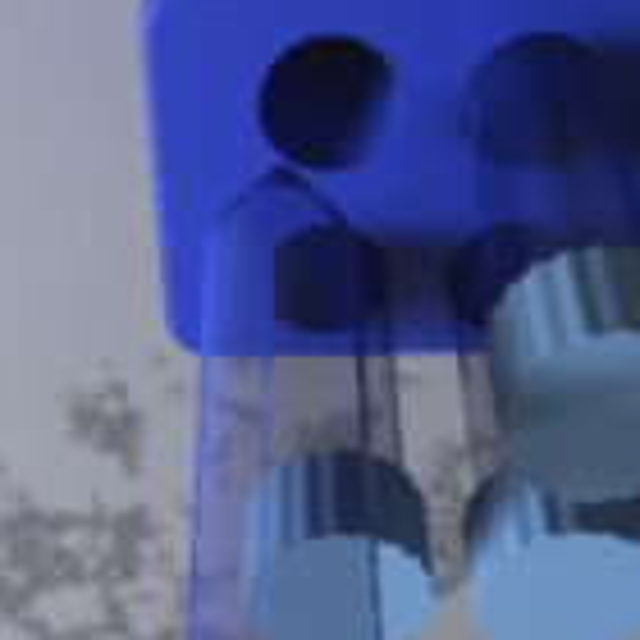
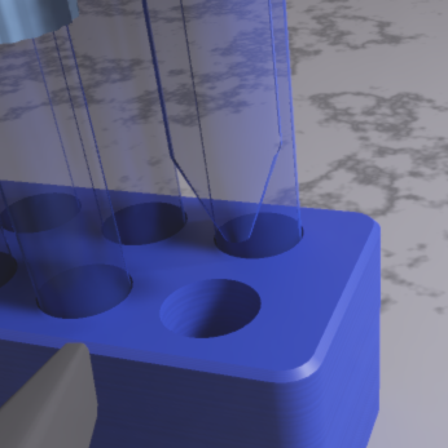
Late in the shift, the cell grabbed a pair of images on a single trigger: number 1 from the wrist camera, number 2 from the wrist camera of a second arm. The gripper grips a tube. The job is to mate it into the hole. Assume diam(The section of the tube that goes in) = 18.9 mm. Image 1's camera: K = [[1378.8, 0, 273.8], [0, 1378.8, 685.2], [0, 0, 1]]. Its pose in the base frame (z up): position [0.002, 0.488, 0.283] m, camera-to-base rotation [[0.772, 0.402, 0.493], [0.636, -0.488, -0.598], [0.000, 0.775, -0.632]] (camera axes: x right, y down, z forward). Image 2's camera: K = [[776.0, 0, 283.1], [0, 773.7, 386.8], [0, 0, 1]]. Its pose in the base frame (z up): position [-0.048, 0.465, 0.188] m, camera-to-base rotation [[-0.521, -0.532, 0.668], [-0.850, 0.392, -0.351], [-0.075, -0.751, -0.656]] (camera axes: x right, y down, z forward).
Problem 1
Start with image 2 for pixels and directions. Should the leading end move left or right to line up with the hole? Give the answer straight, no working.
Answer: Left
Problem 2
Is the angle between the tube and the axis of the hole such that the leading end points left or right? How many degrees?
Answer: 0.0°
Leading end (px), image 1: (281,181)
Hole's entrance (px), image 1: (329,105)
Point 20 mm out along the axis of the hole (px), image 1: (333,185)
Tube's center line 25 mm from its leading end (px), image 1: (281,294)
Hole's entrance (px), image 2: (210,307)
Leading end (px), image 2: (237,236)
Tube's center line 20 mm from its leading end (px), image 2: (223,129)
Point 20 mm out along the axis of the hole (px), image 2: (195,215)
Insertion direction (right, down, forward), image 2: [0.08, 0.75, 0.66]
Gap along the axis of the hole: 15 mm
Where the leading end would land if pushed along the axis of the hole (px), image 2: (246,304)
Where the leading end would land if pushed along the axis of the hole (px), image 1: (280,121)
